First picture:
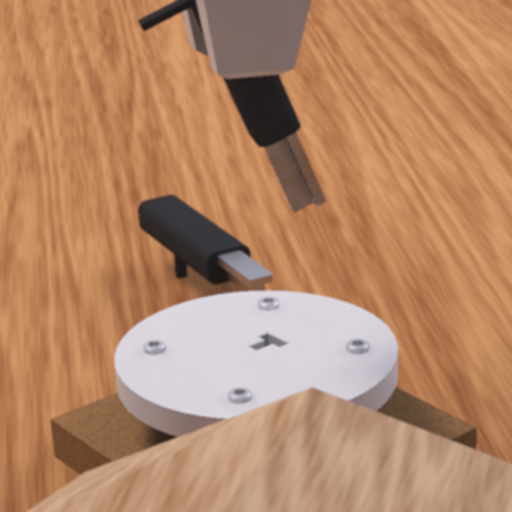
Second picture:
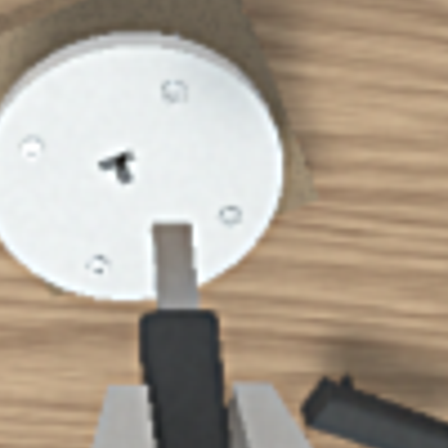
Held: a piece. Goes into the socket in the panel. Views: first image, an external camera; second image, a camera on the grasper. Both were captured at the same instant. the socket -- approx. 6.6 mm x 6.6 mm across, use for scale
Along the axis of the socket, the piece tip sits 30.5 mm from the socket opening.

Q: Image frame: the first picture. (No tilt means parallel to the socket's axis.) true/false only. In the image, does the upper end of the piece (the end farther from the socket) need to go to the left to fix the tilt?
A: false
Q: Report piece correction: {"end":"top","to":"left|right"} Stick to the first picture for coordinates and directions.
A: {"end":"top","to":"right"}
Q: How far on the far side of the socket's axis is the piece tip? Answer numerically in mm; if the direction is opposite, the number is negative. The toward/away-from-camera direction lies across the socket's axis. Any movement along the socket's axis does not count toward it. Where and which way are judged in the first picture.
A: -3
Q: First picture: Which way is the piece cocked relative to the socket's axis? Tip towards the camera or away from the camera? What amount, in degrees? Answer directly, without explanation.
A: 6° away
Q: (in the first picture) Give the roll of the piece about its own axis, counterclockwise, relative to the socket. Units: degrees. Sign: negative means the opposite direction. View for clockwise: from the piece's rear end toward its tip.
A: -25
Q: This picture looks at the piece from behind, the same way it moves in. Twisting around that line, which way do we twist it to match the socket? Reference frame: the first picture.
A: Counterclockwise.
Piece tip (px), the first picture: [307, 203]
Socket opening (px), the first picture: [265, 342]
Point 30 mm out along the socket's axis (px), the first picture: [259, 201]
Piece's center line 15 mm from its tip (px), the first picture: [277, 136]
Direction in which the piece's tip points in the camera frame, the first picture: [0.41, 0.78, 0.47]
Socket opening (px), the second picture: [121, 170]
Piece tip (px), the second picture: [169, 231]
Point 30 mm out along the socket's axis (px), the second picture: [131, 269]
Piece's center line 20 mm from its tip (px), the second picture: [179, 344]
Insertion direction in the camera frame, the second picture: [-0.02, -0.59, 0.81]
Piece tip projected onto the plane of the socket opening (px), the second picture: [154, 132]
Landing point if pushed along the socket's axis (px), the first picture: [311, 348]
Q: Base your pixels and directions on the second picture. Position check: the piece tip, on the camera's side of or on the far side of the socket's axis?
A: Camera's side
